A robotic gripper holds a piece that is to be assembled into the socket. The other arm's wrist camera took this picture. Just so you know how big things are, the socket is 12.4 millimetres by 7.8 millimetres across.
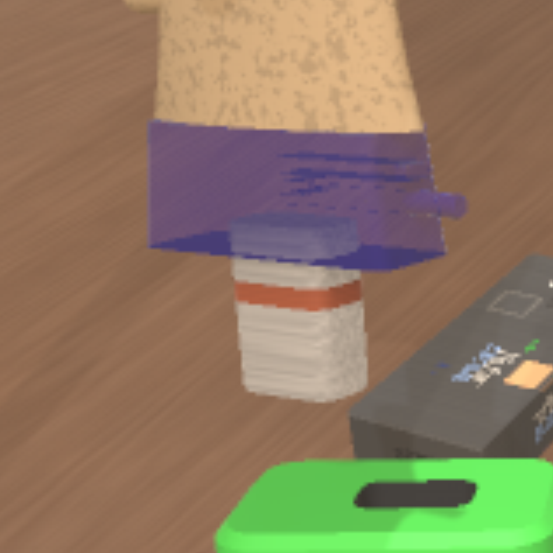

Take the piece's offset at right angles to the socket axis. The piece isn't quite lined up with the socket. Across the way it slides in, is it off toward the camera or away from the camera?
away

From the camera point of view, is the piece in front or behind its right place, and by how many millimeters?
Behind, 3.8 mm

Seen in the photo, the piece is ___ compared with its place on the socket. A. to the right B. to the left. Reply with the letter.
B

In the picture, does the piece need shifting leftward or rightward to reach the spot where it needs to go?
It needs shifting rightward.
